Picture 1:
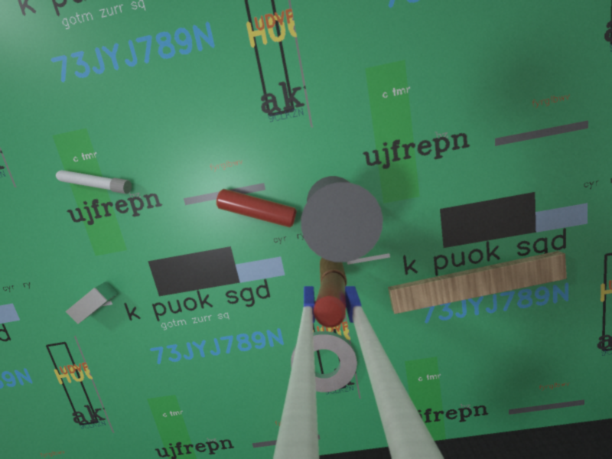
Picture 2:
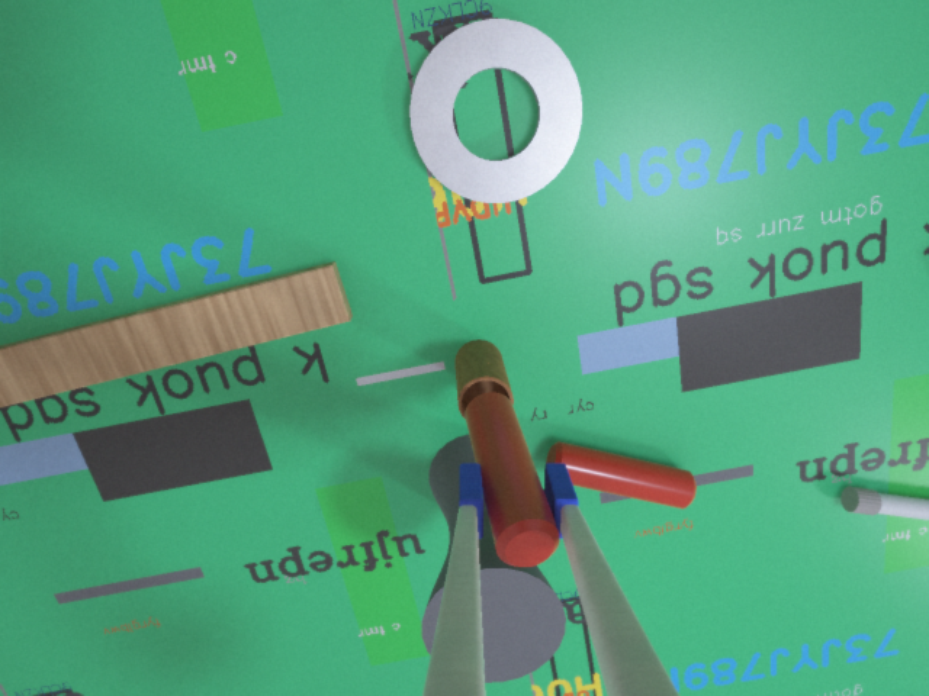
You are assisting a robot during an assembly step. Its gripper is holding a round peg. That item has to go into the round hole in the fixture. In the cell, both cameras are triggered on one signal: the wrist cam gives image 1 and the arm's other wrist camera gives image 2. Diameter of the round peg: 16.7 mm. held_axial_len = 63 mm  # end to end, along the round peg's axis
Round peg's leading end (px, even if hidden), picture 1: (333, 283)
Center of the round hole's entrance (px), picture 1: (333, 282)
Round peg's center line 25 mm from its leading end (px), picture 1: (332, 293)
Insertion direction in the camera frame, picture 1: [0.03, -0.22, 0.97]
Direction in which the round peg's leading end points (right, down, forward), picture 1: [0.12, -0.06, 0.99]
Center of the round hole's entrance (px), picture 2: (485, 402)
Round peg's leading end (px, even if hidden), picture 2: (488, 409)
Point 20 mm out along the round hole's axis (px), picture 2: (490, 429)
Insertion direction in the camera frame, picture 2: [-0.04, -0.33, 0.94]
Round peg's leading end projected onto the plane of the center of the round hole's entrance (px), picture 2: (487, 404)
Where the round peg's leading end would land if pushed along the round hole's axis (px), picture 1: (332, 281)
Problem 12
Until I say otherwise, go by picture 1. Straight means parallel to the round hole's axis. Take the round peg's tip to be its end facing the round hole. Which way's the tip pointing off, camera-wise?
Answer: Away from the camera.
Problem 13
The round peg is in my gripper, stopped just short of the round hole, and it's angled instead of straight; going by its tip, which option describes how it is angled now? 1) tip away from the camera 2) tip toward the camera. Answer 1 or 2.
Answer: 1
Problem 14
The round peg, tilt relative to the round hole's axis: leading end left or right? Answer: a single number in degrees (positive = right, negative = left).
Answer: 4
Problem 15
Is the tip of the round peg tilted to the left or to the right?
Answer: The tip is tilted to the right.
